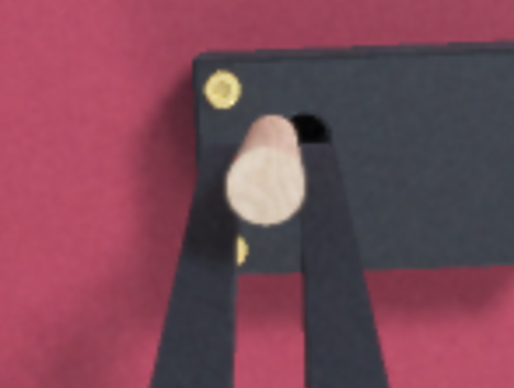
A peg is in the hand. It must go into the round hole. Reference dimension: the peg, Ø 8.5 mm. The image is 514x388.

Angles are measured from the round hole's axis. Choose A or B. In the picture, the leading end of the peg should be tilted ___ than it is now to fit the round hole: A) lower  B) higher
B
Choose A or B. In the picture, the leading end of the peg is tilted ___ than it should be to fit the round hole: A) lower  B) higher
A
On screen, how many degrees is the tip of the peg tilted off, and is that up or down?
3°, down
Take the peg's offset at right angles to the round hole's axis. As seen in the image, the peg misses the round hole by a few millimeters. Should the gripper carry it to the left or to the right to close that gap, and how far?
To the right, 6 mm
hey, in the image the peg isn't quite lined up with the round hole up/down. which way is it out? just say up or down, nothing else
up
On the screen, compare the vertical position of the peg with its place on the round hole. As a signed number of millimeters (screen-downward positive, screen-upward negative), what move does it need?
+2 mm
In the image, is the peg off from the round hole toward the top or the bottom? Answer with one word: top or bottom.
top
